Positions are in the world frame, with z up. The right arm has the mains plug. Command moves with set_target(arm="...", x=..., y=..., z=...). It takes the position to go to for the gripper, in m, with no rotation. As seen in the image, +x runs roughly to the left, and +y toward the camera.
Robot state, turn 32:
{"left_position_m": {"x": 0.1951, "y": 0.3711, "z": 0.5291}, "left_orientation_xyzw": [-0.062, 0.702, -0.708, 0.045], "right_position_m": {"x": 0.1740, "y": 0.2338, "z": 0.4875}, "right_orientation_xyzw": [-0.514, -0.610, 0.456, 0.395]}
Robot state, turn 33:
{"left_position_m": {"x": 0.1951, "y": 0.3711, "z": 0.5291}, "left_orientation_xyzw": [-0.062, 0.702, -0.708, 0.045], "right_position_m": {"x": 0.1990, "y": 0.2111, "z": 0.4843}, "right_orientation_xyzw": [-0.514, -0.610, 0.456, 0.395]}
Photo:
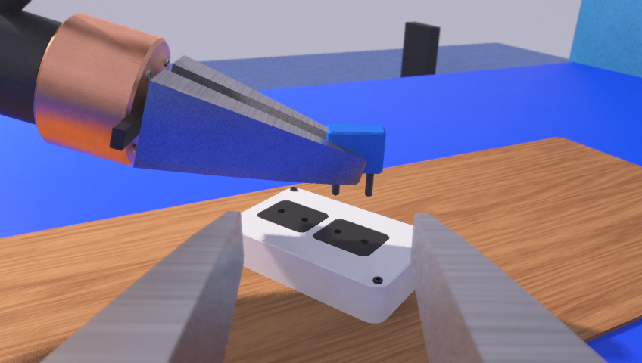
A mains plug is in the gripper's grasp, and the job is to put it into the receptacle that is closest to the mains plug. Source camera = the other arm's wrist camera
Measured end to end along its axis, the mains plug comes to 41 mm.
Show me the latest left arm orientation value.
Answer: [-0.062, 0.702, -0.708, 0.045]
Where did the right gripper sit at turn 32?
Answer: {"x": 0.1740, "y": 0.2338, "z": 0.4875}
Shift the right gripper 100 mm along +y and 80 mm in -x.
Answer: set_target(arm="right", x=0.1190, y=0.3111, z=0.4843)
